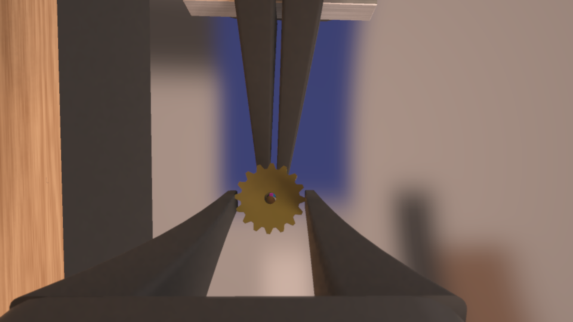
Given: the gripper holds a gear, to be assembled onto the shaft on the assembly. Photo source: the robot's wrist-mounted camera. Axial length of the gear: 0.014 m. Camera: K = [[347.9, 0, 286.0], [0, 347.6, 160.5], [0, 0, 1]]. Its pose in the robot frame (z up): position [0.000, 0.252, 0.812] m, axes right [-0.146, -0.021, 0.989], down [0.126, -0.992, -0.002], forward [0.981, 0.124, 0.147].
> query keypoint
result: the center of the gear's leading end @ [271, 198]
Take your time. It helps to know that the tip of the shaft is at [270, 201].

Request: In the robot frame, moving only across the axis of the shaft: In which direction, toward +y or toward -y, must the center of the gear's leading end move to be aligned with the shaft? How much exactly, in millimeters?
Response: 1.3 mm -y
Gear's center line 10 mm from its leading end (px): [270, 198]
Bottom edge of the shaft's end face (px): [270, 206]
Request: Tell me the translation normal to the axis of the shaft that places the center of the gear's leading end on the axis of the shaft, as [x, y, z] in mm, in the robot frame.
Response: [0.1, -1.3, -0.8]
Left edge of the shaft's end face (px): [265, 201]
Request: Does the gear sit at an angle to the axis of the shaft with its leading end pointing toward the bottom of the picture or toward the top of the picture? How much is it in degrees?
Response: 0.0°
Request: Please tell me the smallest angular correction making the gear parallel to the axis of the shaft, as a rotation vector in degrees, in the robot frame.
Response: [0, 0, 0]
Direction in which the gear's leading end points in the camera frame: [0.01, 0.12, 0.99]
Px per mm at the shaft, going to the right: 1.9
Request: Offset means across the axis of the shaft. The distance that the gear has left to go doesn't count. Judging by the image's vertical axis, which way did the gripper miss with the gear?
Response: Up
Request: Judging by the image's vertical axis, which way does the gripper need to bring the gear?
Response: Down
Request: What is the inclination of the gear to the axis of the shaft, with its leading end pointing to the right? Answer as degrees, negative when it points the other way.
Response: 0.0
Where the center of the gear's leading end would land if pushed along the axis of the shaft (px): [271, 198]
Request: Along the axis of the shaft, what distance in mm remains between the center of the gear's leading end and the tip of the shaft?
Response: Unclear when looking along the axis: probably 0 to 16 mm. A look from the side would help.
